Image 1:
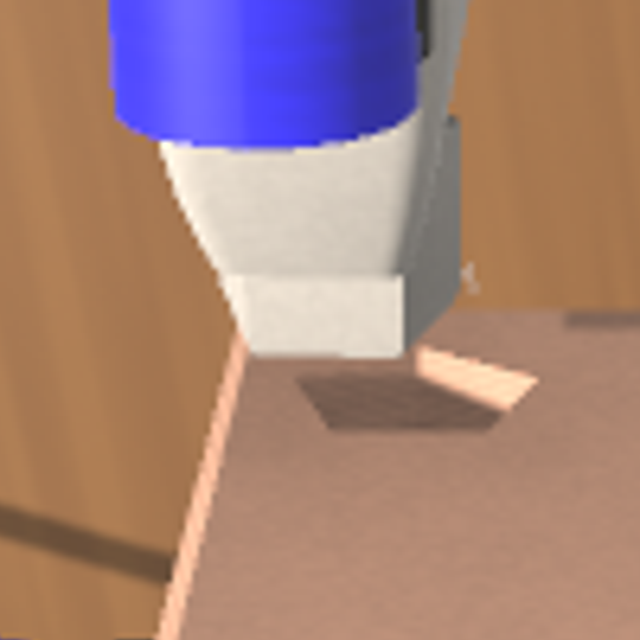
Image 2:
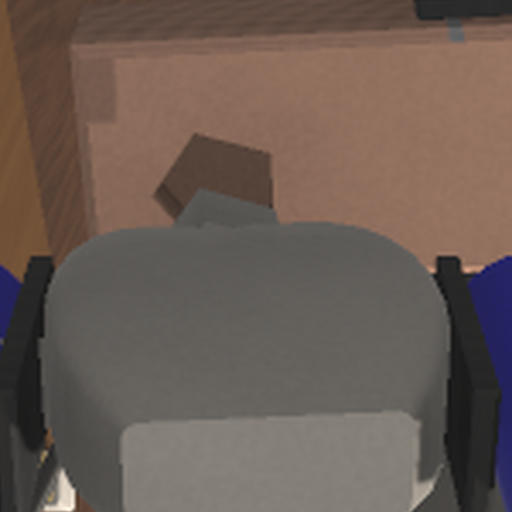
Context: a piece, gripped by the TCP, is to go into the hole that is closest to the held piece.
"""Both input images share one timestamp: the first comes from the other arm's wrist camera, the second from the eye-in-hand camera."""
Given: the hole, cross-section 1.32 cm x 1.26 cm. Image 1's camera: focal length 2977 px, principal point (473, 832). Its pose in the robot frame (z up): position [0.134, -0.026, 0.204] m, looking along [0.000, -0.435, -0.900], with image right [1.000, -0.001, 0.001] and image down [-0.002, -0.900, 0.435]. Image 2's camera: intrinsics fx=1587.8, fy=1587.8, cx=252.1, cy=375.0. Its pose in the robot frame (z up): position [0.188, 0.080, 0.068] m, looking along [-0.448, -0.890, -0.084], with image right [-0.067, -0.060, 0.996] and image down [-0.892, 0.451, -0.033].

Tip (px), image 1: (336, 312)
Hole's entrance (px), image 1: (413, 392)
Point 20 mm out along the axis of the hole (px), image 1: (408, 15)
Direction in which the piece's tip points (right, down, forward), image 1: [0.00, 0.82, 0.57]
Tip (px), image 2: (220, 245)
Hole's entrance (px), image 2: (218, 193)
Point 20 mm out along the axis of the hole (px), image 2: (215, 268)
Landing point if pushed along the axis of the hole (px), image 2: (221, 229)
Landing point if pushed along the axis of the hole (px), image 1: (338, 392)
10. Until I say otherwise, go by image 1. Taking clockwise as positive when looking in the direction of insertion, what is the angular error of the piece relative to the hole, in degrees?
3°
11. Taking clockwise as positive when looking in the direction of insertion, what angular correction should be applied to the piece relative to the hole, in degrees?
-3°
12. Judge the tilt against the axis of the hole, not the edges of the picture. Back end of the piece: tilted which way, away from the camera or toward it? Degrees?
Toward the camera, 5°
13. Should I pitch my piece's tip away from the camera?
No.
